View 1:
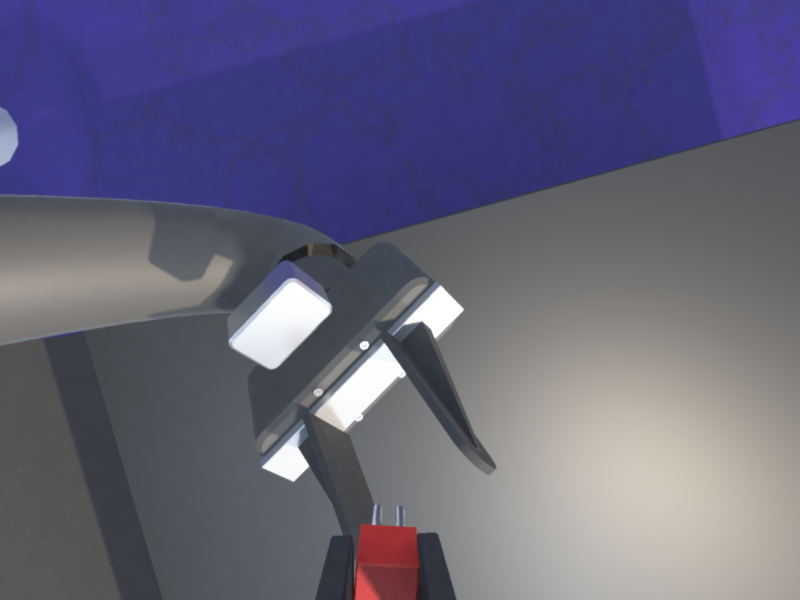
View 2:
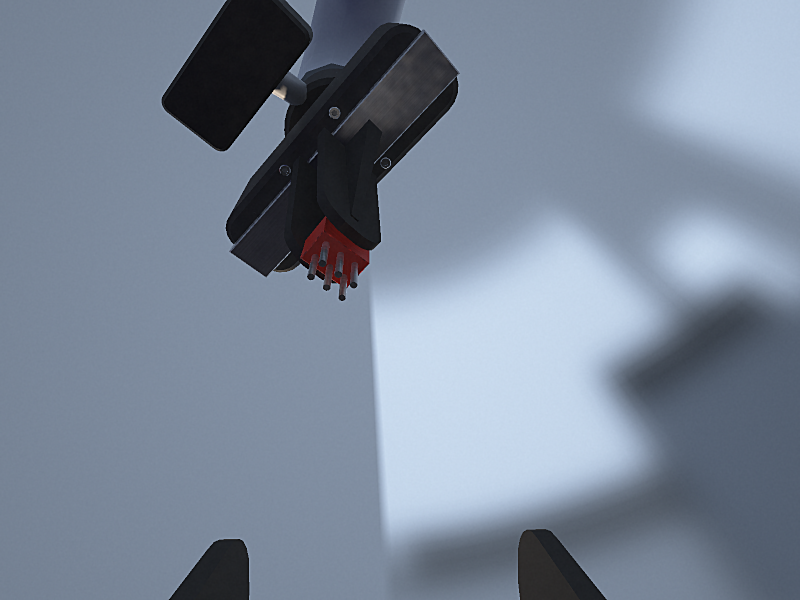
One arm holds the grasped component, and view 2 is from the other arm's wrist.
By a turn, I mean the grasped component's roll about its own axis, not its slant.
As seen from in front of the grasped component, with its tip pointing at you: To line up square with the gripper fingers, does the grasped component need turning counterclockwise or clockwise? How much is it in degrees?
4.2° clockwise

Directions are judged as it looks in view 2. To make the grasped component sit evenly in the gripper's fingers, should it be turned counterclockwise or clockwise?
clockwise
